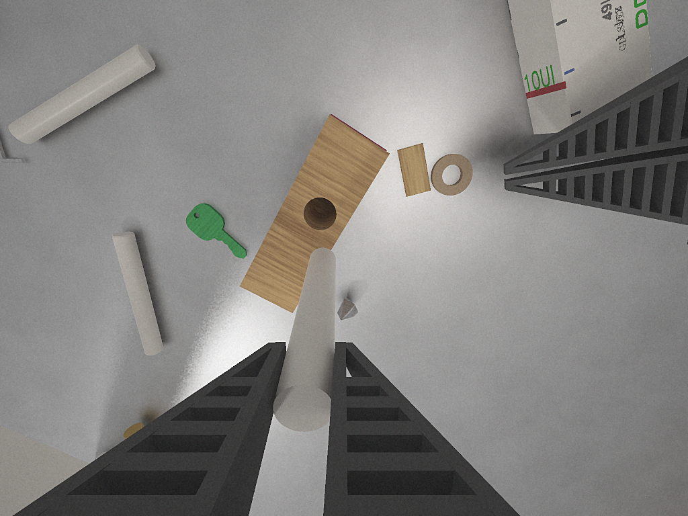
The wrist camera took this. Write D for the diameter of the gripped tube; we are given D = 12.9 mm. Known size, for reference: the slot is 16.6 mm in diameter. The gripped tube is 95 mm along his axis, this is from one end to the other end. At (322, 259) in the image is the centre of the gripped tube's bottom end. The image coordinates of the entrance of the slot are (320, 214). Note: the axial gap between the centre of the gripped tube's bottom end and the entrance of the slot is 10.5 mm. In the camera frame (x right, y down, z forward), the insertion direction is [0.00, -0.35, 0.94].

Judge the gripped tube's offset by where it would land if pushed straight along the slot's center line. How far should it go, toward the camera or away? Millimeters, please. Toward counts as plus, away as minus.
+19 mm
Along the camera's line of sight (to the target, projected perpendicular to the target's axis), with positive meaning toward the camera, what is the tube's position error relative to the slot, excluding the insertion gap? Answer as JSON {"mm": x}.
{"mm": -19}
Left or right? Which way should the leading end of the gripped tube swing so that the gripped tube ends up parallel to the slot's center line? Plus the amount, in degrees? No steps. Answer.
Right, 1°
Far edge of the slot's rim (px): (316, 229)
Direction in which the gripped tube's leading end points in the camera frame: [-0.02, -0.35, 0.94]
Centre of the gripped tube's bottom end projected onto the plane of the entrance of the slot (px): (324, 252)
